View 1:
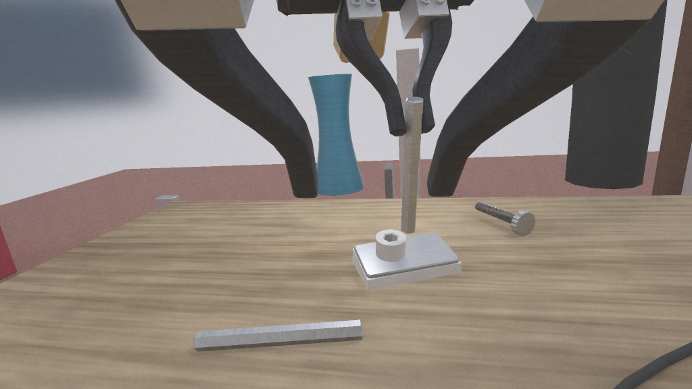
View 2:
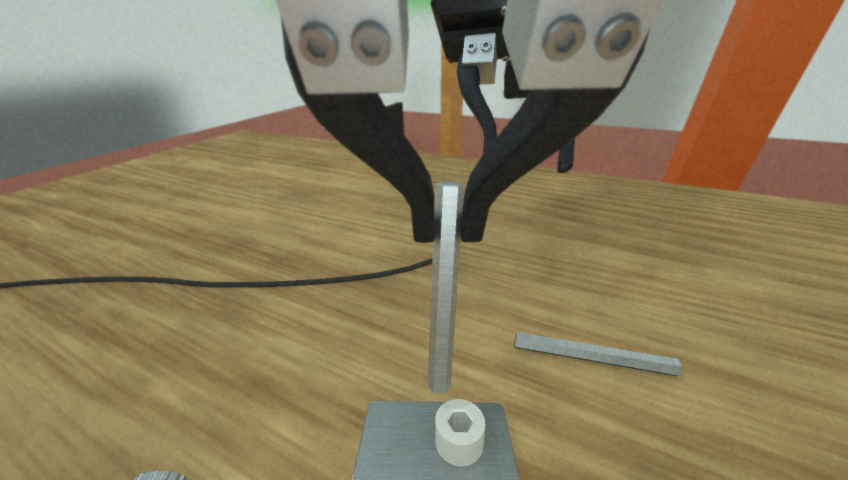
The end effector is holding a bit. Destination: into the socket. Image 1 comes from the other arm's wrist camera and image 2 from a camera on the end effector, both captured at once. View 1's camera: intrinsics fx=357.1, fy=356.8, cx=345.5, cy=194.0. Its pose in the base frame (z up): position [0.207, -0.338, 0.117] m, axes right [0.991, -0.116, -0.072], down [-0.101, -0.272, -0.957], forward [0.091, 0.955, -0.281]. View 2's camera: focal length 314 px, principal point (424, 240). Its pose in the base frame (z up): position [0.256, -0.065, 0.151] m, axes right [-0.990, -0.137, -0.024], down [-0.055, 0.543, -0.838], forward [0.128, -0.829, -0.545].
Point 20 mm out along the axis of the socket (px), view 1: (391, 209)
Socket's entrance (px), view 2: (460, 420)
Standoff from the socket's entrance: 0.9 cm
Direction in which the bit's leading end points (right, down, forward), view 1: [0.05, 0.85, 0.53]
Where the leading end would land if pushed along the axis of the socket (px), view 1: (407, 241)
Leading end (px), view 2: (439, 386)
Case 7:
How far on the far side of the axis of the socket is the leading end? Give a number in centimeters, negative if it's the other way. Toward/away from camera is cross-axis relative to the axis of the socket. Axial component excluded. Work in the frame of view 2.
0.8
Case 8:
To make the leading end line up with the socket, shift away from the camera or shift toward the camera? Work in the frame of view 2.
Toward
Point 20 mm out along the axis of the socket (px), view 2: (461, 382)
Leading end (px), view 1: (408, 230)
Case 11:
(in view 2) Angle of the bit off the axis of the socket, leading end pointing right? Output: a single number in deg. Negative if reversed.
-2
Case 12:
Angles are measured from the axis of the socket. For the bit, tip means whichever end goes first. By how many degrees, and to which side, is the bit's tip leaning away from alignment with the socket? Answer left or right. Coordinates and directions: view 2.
2 degrees, left
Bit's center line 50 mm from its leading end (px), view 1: (411, 156)
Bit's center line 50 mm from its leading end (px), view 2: (445, 272)
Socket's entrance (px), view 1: (390, 237)
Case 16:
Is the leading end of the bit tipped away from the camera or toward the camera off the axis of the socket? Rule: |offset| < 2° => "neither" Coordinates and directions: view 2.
Toward
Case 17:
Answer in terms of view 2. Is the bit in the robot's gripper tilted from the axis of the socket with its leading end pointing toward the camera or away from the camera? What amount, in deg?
Toward, 6°
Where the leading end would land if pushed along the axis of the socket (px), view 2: (439, 401)
